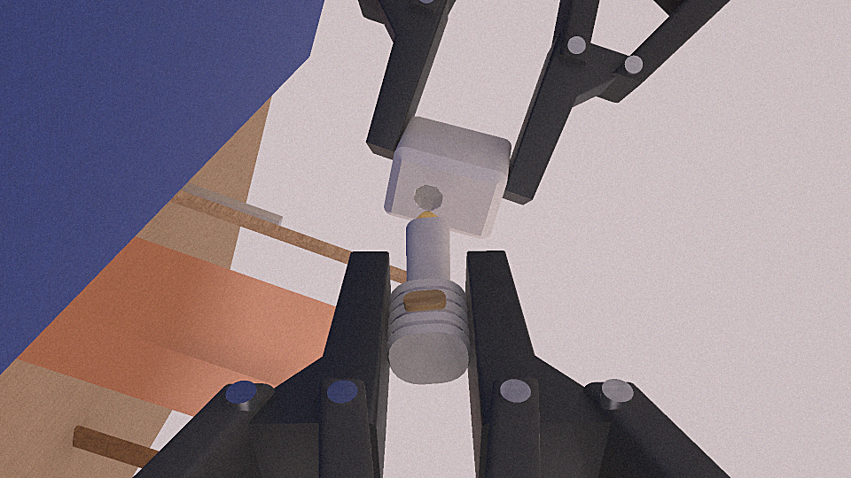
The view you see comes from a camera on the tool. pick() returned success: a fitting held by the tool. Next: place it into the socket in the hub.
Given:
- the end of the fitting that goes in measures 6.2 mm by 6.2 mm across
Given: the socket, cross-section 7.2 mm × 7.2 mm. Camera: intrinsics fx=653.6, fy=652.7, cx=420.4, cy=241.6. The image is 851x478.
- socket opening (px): (428, 198)
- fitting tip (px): (427, 215)
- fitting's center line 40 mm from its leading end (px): (428, 325)
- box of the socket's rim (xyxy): [413, 185, 442, 210]
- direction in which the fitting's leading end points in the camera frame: [0.00, -0.58, 0.82]
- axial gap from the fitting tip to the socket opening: 7.0 mm
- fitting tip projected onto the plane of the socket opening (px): (432, 201)
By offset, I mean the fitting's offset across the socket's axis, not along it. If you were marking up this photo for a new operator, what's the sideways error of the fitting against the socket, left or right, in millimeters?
Right, 1.3 mm
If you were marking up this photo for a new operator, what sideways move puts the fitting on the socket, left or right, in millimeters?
Left, 1.3 mm
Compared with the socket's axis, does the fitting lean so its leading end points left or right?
left
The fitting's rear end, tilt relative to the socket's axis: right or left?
right
